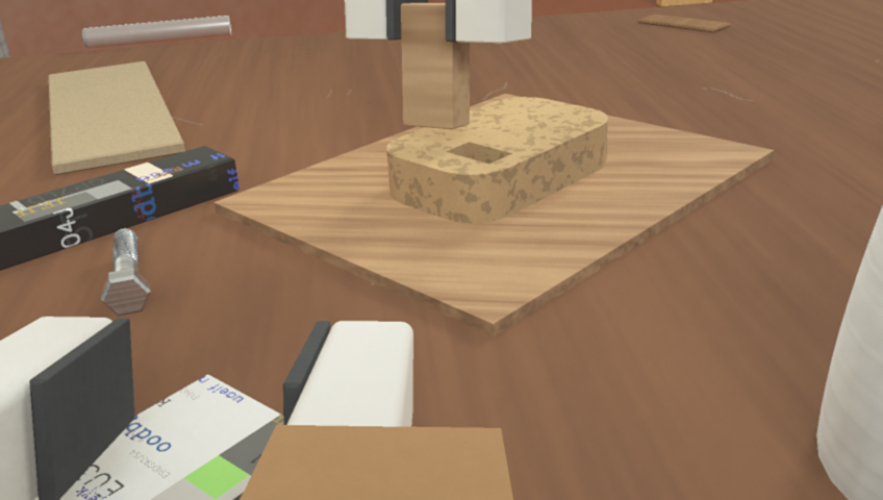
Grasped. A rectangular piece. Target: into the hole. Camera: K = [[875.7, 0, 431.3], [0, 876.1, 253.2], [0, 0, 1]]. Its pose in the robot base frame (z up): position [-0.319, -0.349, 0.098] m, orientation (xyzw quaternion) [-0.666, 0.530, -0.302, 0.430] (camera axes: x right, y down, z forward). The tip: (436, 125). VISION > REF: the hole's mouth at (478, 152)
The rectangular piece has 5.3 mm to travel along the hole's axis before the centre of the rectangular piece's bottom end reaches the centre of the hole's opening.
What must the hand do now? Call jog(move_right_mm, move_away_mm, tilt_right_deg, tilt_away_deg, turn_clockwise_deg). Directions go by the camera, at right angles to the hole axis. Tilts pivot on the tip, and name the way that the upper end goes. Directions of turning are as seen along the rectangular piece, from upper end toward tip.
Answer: jog(11.1, -8.6, -2, -9, 14)
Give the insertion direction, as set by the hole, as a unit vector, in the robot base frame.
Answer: [0.00, 0.00, -1.00]
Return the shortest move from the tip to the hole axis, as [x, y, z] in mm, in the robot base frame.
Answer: [-5.6, -12.9, 0.0]
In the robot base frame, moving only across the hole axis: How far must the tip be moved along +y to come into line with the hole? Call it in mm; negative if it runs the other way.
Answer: -12.9
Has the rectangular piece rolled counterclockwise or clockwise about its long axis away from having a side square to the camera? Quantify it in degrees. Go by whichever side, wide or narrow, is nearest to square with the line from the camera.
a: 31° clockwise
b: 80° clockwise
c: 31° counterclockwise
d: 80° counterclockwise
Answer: a
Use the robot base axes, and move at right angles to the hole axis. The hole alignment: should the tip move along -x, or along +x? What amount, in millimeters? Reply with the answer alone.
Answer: -x, 5.6 mm
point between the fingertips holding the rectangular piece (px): (436, 38)
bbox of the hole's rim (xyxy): [445, 141, 513, 164]
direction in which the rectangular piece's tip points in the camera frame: [0.01, 0.95, 0.30]
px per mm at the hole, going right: 3.8
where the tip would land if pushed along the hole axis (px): (437, 143)
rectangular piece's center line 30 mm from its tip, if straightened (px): (430, 13)
